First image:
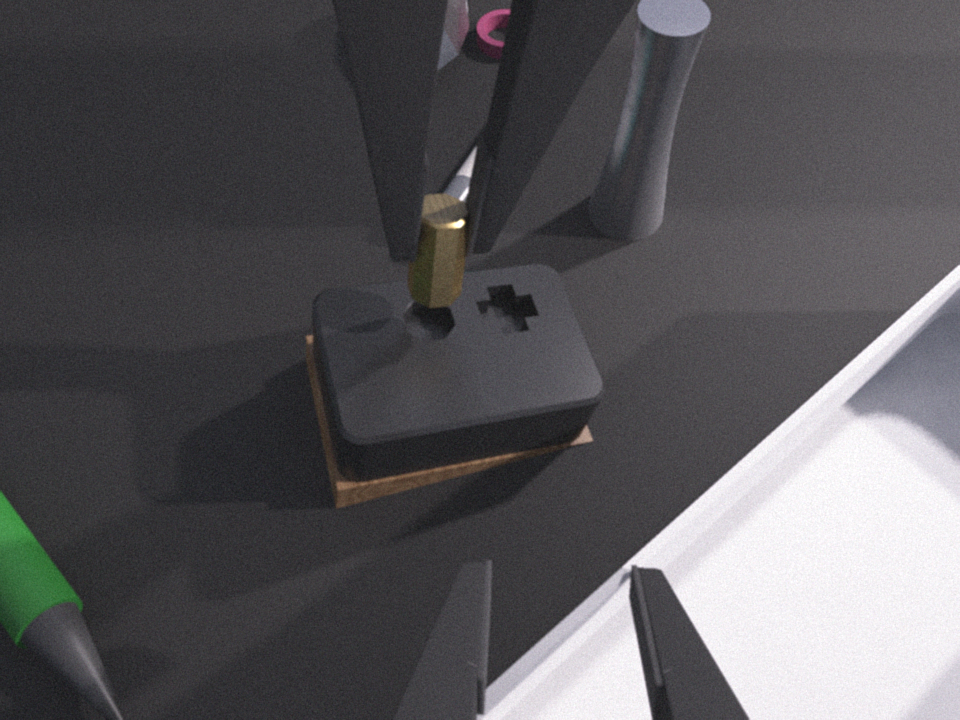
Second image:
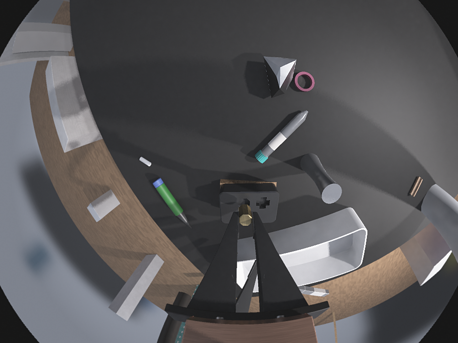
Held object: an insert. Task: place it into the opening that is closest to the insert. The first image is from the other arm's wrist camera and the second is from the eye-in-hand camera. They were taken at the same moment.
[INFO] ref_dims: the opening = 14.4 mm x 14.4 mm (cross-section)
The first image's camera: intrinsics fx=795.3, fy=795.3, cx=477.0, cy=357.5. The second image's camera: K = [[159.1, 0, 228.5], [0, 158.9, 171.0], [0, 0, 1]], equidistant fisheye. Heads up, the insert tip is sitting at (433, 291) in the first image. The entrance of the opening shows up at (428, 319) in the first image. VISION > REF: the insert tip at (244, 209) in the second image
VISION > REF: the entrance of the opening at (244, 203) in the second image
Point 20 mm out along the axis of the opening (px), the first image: (436, 276)
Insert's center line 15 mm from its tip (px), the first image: (438, 249)
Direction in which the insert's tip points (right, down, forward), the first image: [-0.11, 0.69, 0.72]
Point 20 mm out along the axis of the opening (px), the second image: (244, 212)
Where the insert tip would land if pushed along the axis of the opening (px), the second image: (244, 203)
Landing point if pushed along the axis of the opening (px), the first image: (428, 319)
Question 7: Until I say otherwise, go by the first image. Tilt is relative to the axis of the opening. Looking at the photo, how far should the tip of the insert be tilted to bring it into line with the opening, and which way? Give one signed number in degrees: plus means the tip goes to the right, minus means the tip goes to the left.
-4°
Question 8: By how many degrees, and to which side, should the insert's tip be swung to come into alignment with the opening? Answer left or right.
4 degrees, left
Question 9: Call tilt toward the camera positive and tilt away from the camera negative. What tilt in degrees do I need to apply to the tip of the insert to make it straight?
-10°
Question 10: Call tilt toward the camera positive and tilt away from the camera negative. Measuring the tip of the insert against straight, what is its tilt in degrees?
+10°
